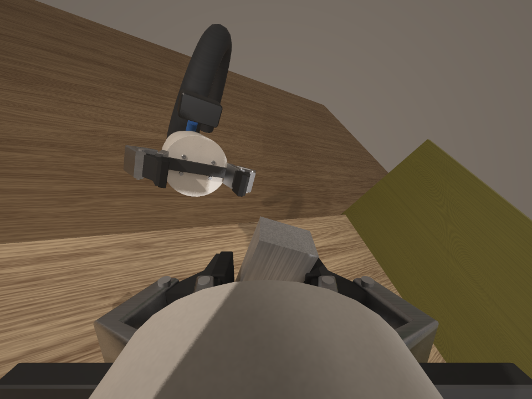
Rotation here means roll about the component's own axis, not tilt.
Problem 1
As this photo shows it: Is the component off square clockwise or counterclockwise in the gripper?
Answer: clockwise
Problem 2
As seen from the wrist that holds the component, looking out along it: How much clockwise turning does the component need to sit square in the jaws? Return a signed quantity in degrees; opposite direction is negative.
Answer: -19
